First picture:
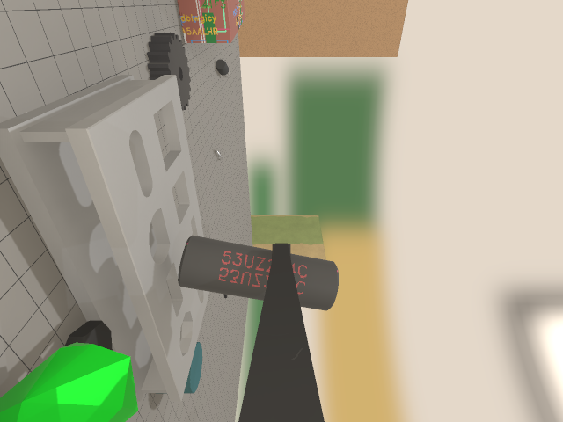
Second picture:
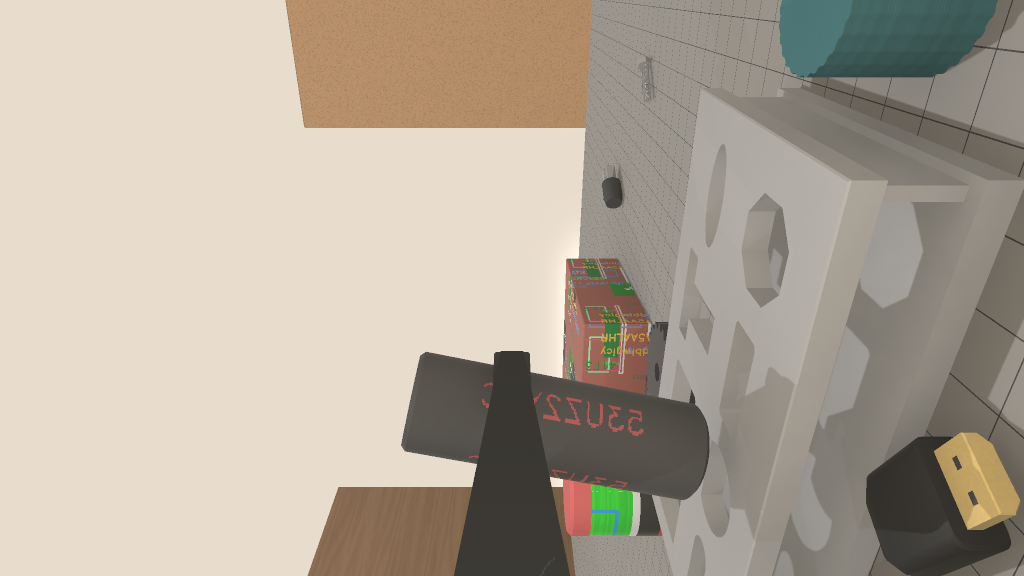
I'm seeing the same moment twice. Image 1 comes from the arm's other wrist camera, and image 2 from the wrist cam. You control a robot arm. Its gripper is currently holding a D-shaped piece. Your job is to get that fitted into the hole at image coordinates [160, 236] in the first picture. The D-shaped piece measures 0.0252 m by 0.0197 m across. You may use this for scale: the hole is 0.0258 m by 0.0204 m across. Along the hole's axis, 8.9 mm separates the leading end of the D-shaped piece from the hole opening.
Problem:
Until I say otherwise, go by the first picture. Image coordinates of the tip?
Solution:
(184, 260)
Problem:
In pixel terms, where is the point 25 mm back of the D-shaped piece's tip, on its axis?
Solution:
(235, 269)
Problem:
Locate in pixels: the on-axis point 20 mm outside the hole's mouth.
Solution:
(204, 236)
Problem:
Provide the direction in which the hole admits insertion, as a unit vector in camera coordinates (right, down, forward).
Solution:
[-1.00, 0.00, 0.00]
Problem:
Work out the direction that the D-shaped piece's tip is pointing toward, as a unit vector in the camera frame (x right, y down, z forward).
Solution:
[-0.97, -0.20, -0.12]
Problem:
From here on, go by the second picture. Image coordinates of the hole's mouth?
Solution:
(713, 487)
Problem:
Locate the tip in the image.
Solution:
(689, 451)
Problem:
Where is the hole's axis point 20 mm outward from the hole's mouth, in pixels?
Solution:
(641, 487)
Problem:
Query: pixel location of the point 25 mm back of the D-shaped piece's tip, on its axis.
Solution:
(599, 434)
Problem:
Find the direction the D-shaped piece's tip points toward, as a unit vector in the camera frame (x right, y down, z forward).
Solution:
[0.97, 0.20, 0.11]
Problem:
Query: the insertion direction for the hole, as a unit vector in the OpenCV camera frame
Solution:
[1.00, 0.00, 0.00]
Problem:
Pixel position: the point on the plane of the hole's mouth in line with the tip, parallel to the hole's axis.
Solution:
(722, 451)
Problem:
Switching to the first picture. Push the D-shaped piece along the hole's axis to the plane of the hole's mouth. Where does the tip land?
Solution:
(166, 260)
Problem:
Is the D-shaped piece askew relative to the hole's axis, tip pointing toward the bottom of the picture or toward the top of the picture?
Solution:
Up
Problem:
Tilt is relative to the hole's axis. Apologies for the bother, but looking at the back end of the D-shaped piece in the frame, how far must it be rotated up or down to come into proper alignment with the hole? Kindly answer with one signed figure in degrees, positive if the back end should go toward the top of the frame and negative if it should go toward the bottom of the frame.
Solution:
+10°
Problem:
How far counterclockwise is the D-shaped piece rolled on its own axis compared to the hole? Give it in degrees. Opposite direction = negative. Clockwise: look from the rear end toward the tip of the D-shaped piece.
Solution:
-3
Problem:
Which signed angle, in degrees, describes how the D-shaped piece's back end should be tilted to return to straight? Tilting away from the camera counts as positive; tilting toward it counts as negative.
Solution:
-9°
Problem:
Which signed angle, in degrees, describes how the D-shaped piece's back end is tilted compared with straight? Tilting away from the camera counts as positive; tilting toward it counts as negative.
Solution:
+9°
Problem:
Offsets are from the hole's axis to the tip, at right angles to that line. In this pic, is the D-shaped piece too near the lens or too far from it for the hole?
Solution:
Too far
